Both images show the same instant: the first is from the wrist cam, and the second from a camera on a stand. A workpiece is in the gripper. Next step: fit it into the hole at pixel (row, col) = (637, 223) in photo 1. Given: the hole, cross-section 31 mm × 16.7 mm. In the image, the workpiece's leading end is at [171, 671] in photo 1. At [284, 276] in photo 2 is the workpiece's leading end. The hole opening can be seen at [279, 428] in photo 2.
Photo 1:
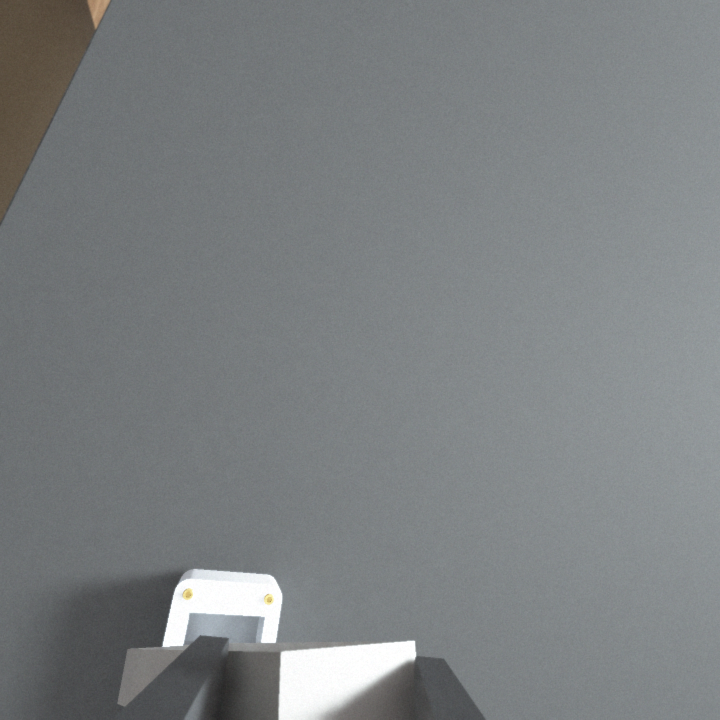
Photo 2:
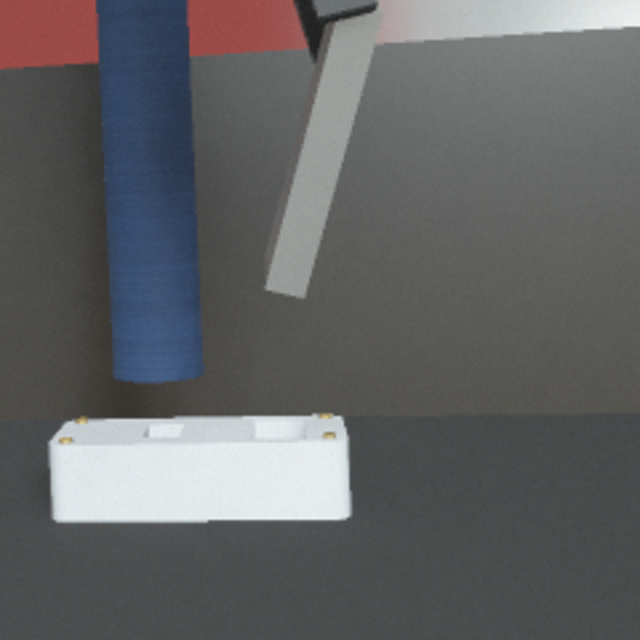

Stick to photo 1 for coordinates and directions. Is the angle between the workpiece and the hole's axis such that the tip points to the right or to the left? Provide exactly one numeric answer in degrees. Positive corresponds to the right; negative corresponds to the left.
-21

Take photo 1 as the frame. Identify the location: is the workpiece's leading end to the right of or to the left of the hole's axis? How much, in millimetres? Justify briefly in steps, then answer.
Tip at [171, 671], hole at [223, 637]
Gap along the axis ≈ 47.4 mm
Pushed straight in, it lands at [184, 625]
Its miss has a component of 40.3 px to the left
Scale that way ≈ 2.62 px/mm
Offset = 40.3 / 2.62 = 15.4 mm
Answer: Left, 15.4 mm

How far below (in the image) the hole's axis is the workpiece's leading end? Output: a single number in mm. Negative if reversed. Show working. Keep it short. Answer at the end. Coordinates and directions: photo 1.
Tip at [171, 671], hole at [223, 637]
Gap along the axis ≈ 47.4 mm
Pushed straight in, it lands at [184, 625]
Its miss has a component of 15.0 px toward the top of the picture
Scale that way ≈ 2.8 px/mm
Offset = 15.0 / 2.8 = 5.4 mm
Answer: -5.4

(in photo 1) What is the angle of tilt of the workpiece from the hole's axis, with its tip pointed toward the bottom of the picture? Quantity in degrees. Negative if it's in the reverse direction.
13

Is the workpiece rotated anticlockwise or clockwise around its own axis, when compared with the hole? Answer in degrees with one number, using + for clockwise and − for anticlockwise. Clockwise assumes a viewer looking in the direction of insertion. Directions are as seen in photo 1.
-2

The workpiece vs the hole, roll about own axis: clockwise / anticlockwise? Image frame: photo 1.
Anticlockwise

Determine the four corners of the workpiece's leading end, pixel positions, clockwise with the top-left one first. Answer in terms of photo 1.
[127, 648], [217, 643], [212, 692], [117, 703]

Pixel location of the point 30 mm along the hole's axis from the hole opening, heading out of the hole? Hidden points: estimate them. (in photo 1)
[223, 664]

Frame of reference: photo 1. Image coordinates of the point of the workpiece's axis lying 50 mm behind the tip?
[239, 679]

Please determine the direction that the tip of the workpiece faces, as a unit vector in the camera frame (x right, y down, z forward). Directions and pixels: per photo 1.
[-0.60, 0.43, 0.68]

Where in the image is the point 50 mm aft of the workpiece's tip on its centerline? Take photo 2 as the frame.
[321, 136]

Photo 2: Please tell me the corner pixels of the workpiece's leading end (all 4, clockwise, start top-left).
[265, 255], [302, 264], [304, 298], [264, 289]

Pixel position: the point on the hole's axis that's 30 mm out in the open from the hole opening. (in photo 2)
[275, 335]

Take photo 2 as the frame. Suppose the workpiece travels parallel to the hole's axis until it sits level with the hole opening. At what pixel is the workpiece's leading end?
[290, 419]
